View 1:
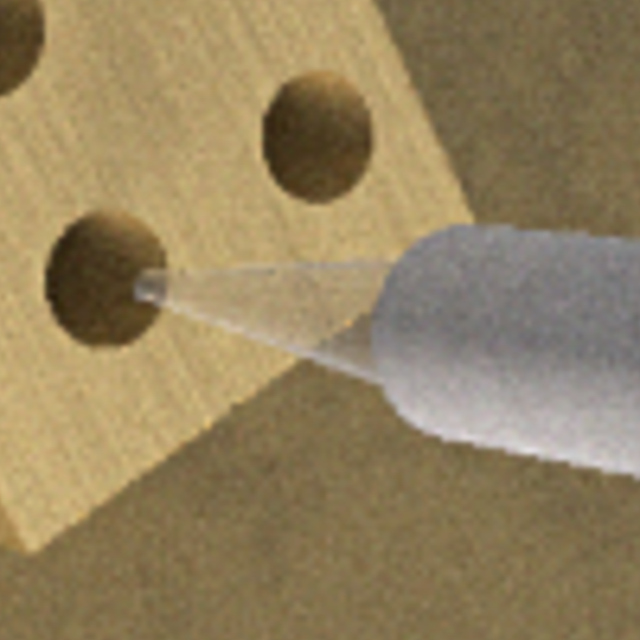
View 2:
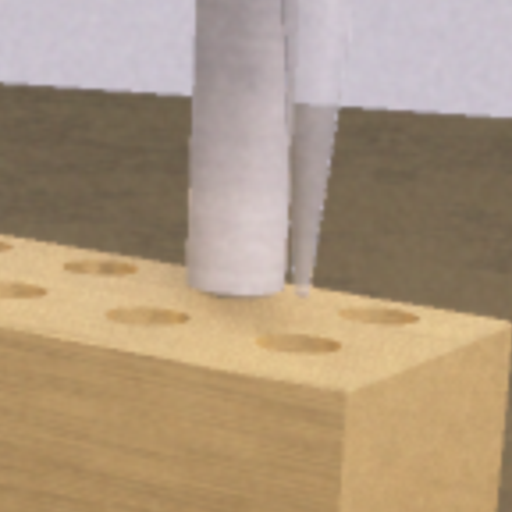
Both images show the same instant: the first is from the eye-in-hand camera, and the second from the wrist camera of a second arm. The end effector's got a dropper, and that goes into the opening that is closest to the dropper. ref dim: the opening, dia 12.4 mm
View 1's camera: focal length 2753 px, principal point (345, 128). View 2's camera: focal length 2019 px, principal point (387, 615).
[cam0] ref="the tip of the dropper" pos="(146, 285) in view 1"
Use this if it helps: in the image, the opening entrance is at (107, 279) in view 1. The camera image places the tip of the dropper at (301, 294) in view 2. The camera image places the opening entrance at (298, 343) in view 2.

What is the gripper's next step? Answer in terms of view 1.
It's lined up and straight, so slide it straight in.
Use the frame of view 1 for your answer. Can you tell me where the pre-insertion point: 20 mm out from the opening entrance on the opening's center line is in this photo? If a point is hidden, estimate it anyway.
(223, 295)
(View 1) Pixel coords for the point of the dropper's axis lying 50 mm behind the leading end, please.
(493, 335)
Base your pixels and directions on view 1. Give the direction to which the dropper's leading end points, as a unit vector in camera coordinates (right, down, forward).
[-0.55, -0.02, 0.84]
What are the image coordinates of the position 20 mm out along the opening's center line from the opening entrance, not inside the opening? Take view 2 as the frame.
(305, 199)
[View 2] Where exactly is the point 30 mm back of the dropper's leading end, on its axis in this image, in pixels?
(314, 72)
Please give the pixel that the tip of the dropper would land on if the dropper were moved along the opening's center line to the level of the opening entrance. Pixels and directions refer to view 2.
(298, 344)
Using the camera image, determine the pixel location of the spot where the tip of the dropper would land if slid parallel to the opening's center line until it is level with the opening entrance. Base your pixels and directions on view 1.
(107, 280)
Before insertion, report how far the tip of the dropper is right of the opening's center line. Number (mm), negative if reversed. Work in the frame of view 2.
0.1
